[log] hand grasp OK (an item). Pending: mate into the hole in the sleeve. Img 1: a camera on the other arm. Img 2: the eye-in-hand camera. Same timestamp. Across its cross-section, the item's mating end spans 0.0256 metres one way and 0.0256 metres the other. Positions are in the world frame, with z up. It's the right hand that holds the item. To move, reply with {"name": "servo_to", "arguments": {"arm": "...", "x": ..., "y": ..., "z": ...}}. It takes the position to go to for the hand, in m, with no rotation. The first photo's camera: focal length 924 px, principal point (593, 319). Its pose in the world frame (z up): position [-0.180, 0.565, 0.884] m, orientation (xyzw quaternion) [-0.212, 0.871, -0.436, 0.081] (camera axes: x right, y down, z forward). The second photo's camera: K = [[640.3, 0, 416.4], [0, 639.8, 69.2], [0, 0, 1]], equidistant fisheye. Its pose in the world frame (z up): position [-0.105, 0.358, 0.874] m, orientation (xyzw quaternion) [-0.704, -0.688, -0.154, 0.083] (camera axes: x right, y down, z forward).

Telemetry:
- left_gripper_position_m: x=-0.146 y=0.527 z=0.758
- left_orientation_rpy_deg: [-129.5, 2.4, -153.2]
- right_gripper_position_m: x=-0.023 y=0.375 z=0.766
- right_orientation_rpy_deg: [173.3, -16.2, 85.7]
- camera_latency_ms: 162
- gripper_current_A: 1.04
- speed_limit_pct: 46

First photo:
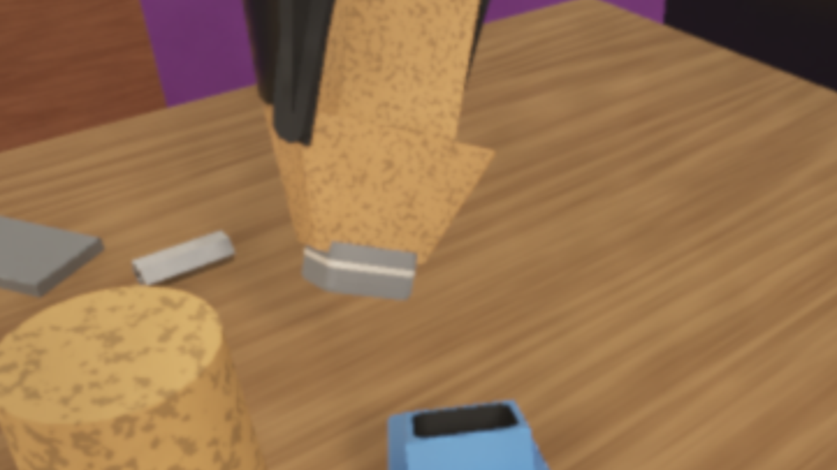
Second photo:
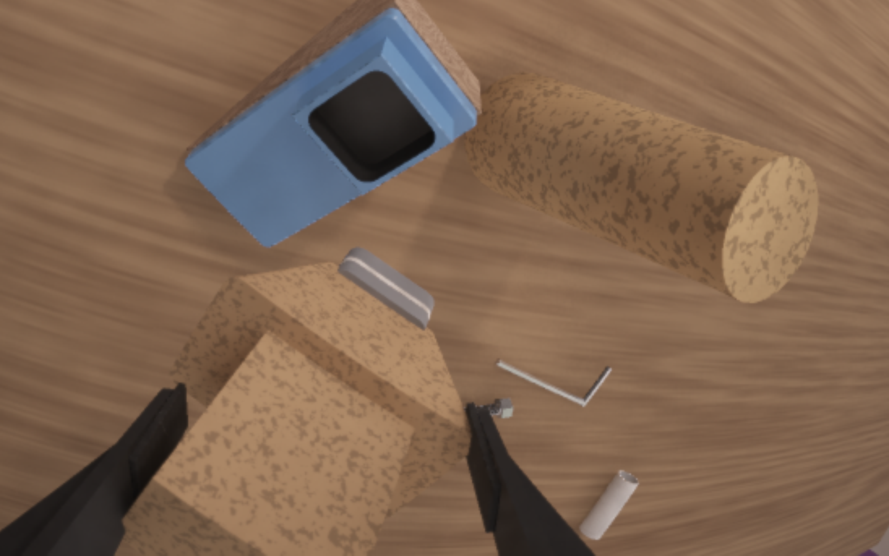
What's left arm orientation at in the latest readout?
[-129.5, 2.4, -153.2]
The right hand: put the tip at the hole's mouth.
{"name": "servo_to", "arguments": {"arm": "right", "x": -0.064, "y": 0.383, "z": 0.739}}
